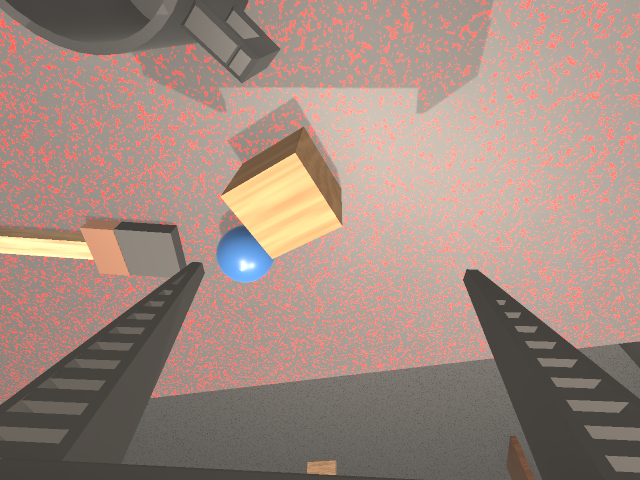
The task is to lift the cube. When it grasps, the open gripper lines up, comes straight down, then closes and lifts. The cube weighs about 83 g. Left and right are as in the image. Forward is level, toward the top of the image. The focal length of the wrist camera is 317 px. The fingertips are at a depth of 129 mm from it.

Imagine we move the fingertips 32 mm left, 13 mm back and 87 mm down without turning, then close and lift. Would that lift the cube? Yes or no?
Yes

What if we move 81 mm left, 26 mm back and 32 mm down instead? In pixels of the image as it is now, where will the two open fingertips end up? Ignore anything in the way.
(89, 262) and (280, 267)

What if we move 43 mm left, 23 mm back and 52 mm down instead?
(170, 239) and (349, 244)

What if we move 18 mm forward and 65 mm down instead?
(238, 167) and (433, 170)

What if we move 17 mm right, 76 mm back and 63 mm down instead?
(280, 295) and (431, 299)
